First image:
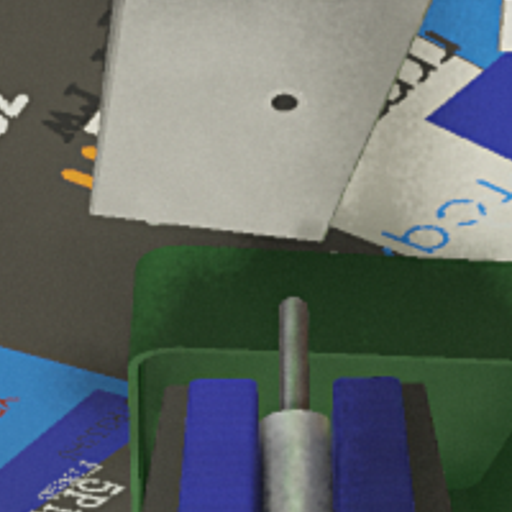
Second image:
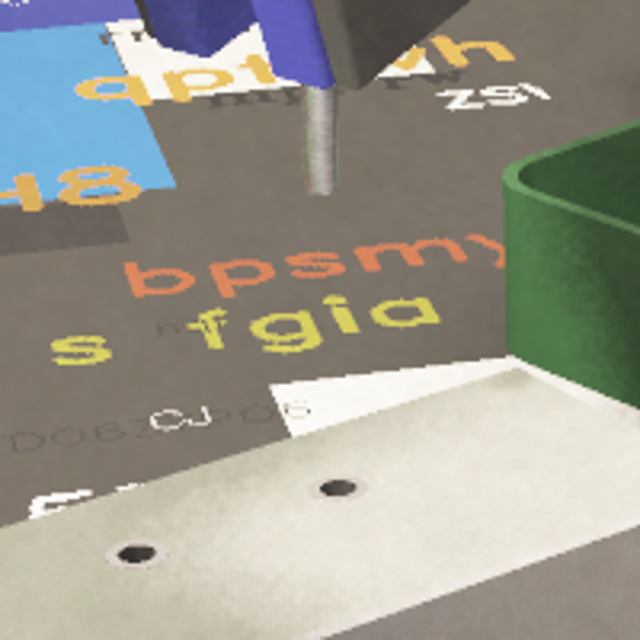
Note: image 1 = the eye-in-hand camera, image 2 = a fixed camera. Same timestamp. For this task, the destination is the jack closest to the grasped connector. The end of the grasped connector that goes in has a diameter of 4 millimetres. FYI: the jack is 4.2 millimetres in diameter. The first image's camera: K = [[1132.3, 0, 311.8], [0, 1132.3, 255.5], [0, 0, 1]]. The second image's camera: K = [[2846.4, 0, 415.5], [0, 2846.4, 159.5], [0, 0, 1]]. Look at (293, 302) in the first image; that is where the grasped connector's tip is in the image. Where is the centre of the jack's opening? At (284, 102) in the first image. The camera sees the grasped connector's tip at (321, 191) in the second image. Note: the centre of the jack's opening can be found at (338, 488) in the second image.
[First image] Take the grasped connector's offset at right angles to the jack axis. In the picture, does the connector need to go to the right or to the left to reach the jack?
It needs to go to the left.

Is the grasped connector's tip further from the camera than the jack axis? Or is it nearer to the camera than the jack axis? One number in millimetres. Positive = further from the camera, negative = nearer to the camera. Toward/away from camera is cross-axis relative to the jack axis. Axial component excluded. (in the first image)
0.3

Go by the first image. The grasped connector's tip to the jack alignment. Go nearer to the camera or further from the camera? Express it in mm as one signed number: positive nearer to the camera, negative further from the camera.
0.3
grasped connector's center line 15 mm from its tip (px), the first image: (294, 403)
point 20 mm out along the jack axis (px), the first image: (285, 208)
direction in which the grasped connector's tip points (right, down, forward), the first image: [-0.02, -0.85, 0.52]
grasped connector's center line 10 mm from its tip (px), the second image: (319, 105)
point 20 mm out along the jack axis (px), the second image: (331, 326)
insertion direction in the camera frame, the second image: [0.03, 0.94, 0.33]
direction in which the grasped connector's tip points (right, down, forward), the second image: [0.01, 0.95, 0.32]
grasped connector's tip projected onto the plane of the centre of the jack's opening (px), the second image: (334, 485)
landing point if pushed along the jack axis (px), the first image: (290, 104)
